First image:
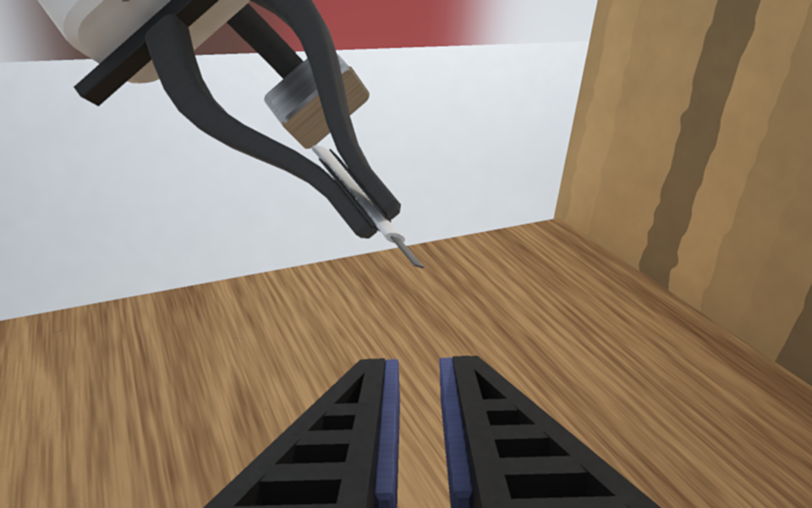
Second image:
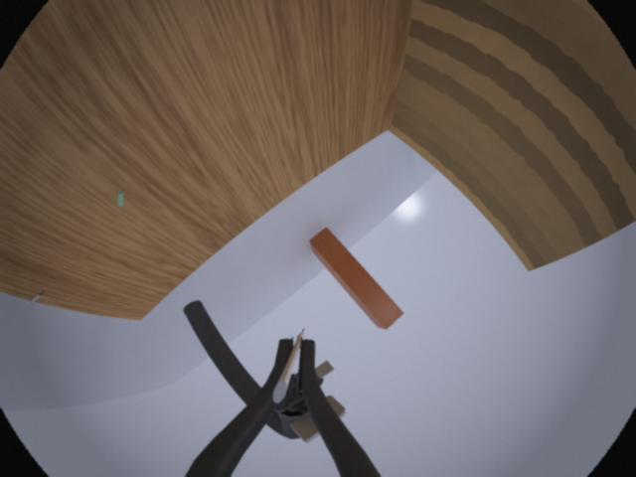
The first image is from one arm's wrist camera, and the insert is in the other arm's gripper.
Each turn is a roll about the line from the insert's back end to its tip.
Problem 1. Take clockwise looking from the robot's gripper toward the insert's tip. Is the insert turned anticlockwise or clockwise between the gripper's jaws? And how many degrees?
18.8° clockwise

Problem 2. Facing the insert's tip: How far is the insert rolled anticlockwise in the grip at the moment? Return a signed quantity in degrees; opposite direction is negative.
18.8
